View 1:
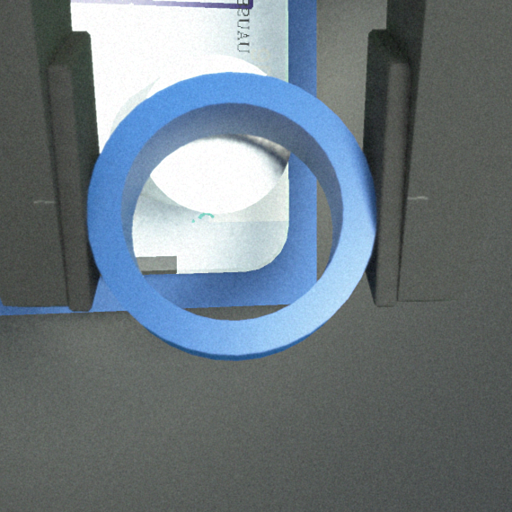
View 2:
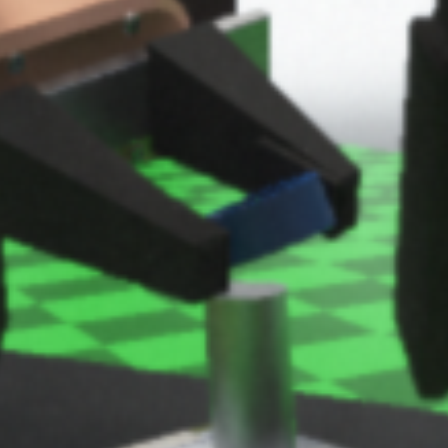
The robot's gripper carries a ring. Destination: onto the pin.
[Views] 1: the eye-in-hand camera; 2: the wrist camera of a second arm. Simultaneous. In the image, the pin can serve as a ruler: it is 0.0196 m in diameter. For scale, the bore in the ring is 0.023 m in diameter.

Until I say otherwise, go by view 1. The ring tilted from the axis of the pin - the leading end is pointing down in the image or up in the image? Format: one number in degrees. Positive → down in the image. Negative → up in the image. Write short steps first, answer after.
Leading end at (232, 230)
10 mm back along its center line: (232, 212)
If it were straight, that would be at (252, 235)
The difference has a component of 23.2 px up in the image
At about 9.53 px/mm, that's 23.2 / 9.53 = 2.4 mm
Its back end leans asin(2.4 / 10) = 14° that way, so its leading end points down in the image
So: +14
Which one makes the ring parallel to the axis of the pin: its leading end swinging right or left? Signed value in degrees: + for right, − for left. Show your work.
Leading end at (232, 230)
10 mm back along its center line: (232, 212)
If it were straight, that would be at (252, 235)
The difference has a component of 18.9 px left
At about 9.31 px/mm, that's 18.9 / 9.31 = 2.0 mm
Its back end leans asin(2.0 / 10) = 12° that way, so its leading end points right
So: -12
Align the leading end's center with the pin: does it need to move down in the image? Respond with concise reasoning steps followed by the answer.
Leading end at (232, 230), pin at (217, 134)
Gap along the axis ≈ 10.9 mm
Pushed straight on, it lands at (214, 225)
Its miss has a component of 90.5 px down in the image
Scale that way ≈ 8.02 px/mm
Offset = 90.5 / 8.02 = 11.3 mm
So: No
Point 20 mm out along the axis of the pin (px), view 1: (253, 128)
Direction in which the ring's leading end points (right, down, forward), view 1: [-0.04, 0.16, 0.99]
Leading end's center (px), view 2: (271, 247)
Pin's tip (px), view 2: (244, 289)
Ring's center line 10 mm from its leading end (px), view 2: (255, 204)
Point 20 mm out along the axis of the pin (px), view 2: (239, 202)
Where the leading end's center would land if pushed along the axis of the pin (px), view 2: (274, 296)
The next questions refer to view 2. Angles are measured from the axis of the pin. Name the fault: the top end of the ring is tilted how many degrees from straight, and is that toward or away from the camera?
4 degrees away from the camera
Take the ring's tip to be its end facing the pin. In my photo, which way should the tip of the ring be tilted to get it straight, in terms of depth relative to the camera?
Away from the camera
